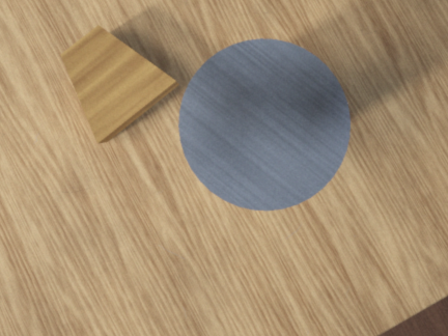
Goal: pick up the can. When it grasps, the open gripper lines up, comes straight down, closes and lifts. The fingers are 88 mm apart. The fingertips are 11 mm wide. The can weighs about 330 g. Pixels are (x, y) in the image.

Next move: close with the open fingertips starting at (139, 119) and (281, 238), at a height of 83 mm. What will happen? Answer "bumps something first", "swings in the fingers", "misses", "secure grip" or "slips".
slips
